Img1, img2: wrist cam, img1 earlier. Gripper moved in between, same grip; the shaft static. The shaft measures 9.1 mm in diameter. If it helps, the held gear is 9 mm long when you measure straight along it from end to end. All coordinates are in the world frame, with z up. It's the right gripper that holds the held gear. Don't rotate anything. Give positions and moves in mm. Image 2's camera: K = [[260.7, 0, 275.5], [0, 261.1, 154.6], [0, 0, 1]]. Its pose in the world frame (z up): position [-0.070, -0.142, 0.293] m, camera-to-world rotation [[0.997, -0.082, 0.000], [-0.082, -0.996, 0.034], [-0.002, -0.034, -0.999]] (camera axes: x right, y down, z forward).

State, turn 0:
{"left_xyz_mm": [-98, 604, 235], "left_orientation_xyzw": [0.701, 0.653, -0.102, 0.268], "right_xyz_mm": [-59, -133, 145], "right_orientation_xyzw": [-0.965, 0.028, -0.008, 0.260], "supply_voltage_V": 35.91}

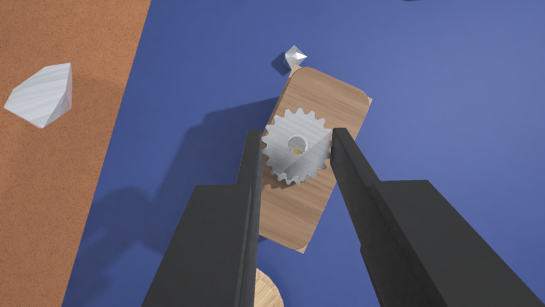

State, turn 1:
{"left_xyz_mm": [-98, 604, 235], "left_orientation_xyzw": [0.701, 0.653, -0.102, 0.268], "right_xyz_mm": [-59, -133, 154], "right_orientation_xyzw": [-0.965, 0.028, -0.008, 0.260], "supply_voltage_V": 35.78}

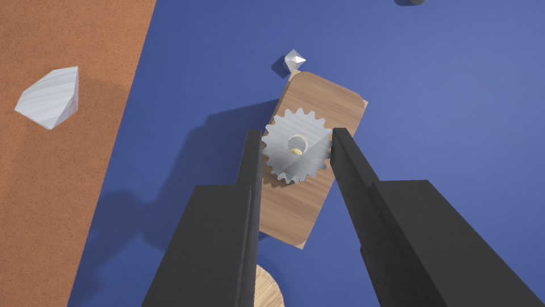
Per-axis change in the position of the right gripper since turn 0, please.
[0, 0, 9]

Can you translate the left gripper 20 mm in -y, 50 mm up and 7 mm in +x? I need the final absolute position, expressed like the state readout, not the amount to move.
[-91, 584, 285]
